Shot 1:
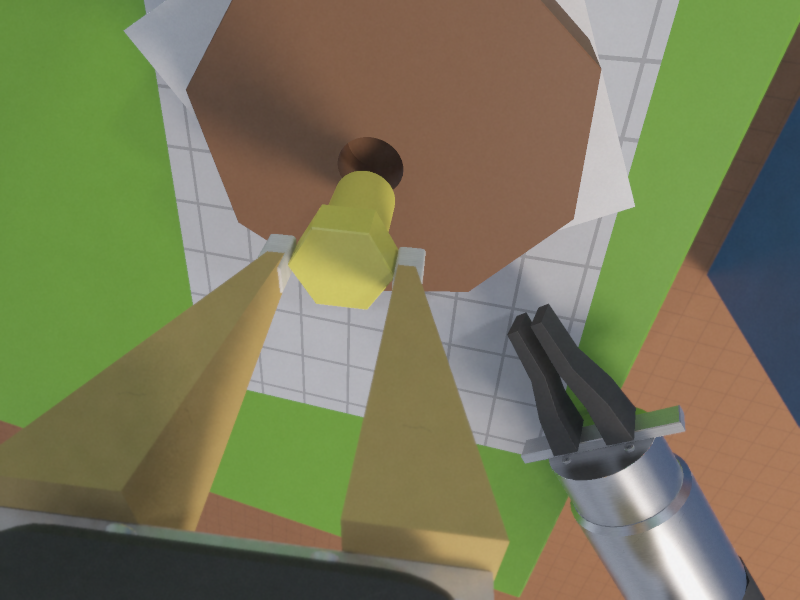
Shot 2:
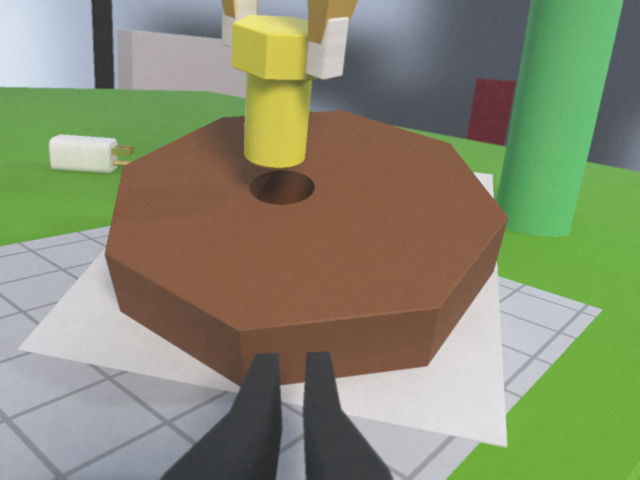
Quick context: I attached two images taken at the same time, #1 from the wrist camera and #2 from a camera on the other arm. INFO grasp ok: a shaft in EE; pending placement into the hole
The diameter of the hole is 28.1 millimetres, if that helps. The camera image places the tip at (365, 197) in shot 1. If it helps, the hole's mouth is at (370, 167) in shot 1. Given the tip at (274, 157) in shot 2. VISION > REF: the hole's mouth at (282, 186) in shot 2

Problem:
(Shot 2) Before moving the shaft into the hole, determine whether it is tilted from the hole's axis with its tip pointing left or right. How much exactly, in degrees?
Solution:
5 degrees left
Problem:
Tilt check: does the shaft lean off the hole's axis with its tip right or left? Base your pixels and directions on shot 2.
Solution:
left
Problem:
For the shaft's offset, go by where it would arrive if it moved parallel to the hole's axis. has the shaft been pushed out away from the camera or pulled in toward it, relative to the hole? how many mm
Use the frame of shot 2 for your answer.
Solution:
pulled in toward the camera, 3.1 mm
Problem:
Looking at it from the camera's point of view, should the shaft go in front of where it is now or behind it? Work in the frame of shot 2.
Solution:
behind
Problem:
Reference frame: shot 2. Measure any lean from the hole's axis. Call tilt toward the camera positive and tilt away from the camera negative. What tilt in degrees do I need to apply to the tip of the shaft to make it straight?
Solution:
-5°
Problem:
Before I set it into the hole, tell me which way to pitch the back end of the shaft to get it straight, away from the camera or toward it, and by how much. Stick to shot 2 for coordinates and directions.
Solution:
Toward the camera by 5°
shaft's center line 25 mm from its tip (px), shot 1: (354, 229)
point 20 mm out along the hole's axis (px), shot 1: (362, 194)
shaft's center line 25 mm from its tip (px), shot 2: (278, 97)
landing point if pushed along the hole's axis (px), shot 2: (275, 190)
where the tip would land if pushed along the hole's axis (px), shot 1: (371, 176)
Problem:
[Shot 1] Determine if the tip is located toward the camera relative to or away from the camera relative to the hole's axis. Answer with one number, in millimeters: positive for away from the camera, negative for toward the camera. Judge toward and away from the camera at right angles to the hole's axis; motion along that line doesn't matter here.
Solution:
4.0
